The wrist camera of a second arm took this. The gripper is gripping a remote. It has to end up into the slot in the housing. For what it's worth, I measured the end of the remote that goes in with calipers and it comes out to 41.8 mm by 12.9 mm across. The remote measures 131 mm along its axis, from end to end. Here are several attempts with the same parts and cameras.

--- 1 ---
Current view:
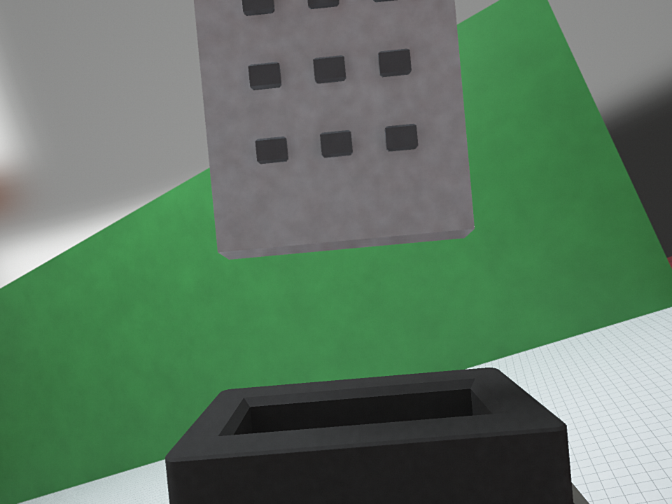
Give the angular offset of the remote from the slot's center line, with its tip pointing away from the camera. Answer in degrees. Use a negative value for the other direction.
0
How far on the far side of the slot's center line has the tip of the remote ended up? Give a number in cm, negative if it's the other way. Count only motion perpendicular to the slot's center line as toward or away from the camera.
0.0
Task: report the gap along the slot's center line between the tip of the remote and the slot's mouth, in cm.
2.8

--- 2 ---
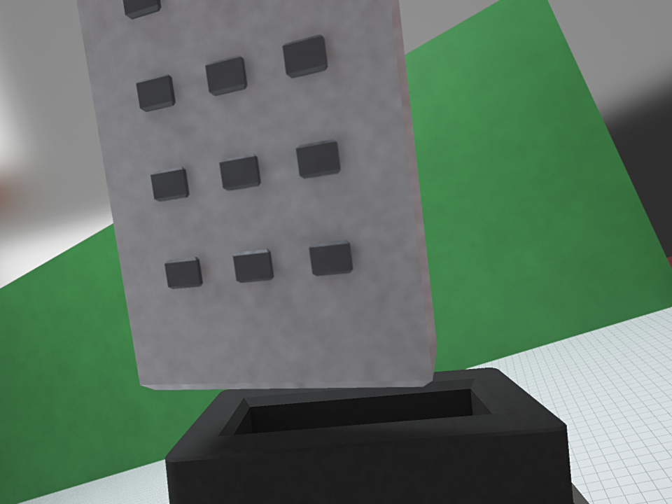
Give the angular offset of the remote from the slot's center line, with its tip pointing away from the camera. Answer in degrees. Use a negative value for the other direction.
3
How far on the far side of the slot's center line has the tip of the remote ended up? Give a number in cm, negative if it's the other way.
-1.3
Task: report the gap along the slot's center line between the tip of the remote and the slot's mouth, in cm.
1.0

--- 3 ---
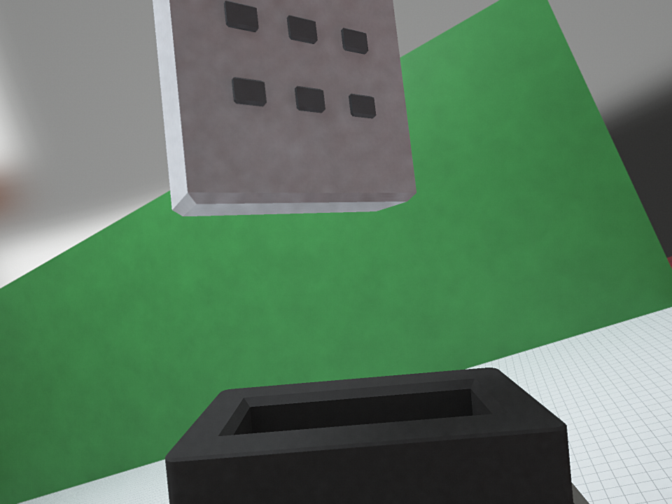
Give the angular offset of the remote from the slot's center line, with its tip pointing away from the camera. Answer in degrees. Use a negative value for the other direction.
-4
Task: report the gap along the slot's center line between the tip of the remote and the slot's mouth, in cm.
3.6

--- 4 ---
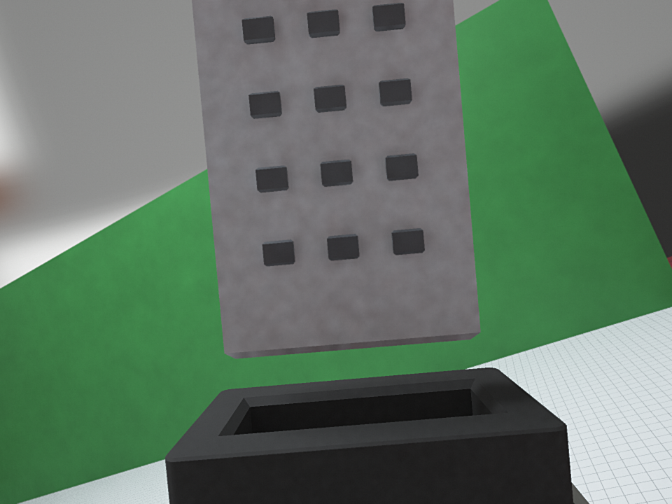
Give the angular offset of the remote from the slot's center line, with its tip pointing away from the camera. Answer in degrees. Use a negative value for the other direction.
0
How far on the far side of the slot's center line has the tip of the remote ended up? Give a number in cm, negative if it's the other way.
0.0
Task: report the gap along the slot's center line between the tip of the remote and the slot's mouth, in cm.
1.1

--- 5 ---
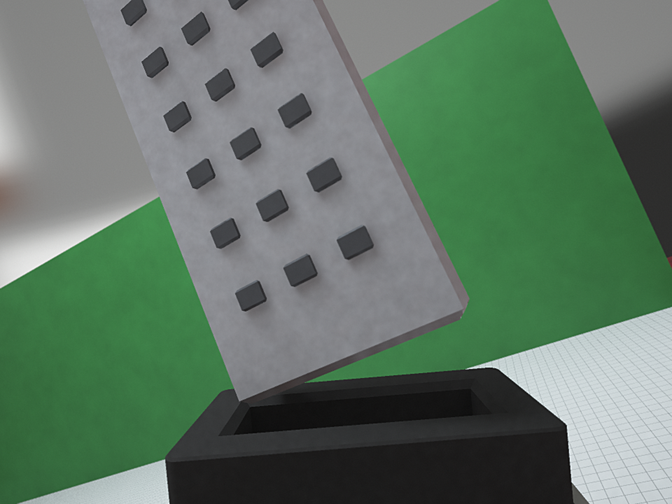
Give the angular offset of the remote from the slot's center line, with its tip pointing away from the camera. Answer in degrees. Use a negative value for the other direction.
-9
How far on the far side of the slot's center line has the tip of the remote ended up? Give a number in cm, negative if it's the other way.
-0.2
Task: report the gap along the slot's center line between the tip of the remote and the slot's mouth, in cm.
0.9

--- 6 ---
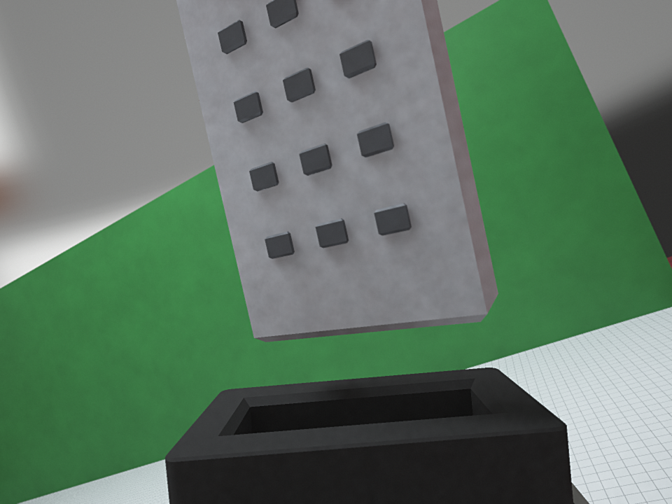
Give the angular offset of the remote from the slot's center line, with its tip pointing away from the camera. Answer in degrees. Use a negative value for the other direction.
2
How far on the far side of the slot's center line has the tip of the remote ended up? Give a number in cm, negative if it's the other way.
-0.1
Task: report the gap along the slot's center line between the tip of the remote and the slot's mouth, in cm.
1.4

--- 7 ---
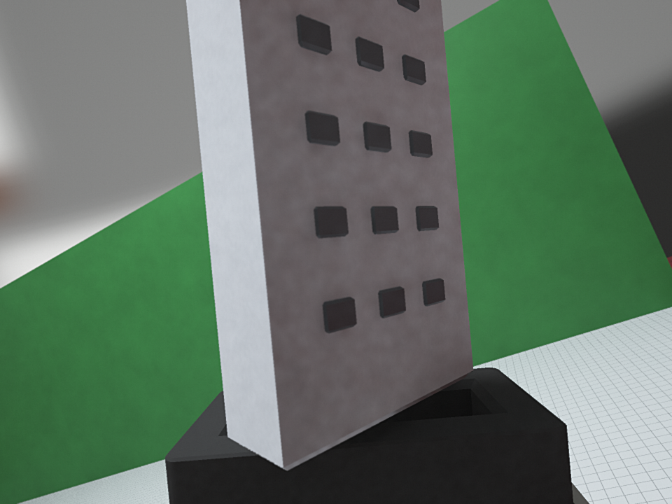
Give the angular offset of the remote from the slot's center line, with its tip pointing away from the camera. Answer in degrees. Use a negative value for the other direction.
0
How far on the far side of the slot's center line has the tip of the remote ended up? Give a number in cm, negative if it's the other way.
-0.9
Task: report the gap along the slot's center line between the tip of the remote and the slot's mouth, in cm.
0.3
